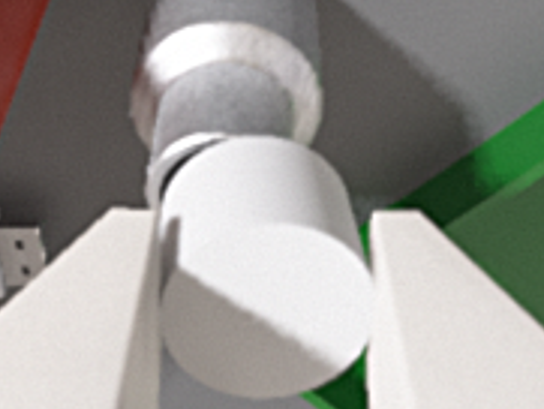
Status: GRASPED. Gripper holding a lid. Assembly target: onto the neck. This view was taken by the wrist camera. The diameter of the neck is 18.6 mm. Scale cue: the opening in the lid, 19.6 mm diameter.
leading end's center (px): (255, 219)
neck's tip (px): (220, 197)
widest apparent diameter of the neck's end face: 149 px
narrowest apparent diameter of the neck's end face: 117 px
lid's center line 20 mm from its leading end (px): (267, 311)
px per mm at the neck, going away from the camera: 6.3
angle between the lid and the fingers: 13°
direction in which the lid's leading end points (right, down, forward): [-0.07, -0.29, 0.96]
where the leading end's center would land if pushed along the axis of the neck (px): (256, 209)
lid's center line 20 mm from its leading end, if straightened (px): (254, 331)
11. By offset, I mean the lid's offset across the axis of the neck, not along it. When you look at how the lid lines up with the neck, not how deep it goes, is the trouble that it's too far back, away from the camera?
Yes
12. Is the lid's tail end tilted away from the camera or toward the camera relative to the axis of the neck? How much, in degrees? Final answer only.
toward, 8°
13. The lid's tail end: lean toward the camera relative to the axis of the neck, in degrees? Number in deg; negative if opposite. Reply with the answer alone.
8
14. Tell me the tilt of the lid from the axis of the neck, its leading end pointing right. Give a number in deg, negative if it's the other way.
-4
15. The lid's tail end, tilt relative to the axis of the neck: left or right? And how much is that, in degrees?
right, 4°
